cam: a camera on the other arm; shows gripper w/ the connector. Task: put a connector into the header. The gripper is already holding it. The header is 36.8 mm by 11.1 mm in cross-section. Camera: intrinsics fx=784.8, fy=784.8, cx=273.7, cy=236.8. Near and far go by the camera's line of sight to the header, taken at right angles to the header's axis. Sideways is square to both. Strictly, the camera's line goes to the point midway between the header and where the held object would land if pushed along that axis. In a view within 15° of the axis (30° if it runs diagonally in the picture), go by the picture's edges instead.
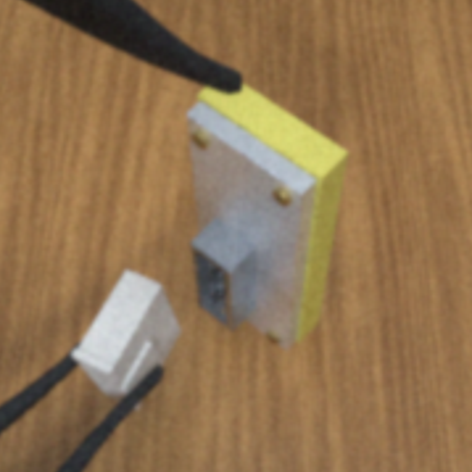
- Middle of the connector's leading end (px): (156, 301)
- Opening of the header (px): (212, 290)
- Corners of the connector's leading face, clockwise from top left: (127, 268), (161, 284), (181, 330), (151, 316)
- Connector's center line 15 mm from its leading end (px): (129, 346)
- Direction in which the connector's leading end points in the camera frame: [0.44, -0.81, 0.38]
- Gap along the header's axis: 19 mm
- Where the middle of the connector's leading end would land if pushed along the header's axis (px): (199, 259)
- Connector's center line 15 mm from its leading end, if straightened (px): (118, 337)

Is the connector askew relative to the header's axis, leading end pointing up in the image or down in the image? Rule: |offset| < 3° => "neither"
Up

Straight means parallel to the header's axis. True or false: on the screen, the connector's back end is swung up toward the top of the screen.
False

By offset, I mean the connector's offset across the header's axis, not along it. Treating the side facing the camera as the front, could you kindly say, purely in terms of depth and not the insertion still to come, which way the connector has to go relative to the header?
Toward the back

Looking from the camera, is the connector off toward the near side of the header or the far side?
Near side

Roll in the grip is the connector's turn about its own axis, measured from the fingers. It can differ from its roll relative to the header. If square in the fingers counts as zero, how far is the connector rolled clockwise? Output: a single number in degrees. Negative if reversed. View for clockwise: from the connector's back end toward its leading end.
-12

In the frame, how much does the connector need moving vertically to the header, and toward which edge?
10 mm, toward the bottom edge

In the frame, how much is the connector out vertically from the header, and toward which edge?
10 mm, toward the top edge
